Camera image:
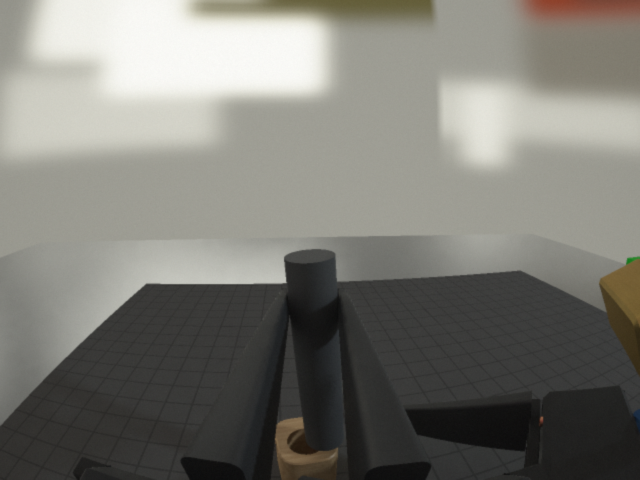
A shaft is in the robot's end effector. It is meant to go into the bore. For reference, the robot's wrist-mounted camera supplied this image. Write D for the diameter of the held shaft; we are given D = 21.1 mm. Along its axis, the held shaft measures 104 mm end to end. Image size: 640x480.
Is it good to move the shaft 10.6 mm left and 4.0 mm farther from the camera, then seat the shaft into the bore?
No. Tilt the shaft's tail end 4 deg right, pivoting on its leading end. Then make that move, and push it straight in.
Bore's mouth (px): (305, 441)
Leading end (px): (324, 437)
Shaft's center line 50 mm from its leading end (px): (318, 366)
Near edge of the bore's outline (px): (305, 454)
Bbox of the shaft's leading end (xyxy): [305, 424, 343, 451]
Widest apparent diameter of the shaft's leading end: 38 px
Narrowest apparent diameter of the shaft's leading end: 27 px
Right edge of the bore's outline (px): (324, 441)
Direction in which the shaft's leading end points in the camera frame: [0.07, 0.97, 0.22]
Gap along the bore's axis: 7.6 mm
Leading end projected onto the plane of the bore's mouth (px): (324, 445)
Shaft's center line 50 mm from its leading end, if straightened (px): (325, 365)
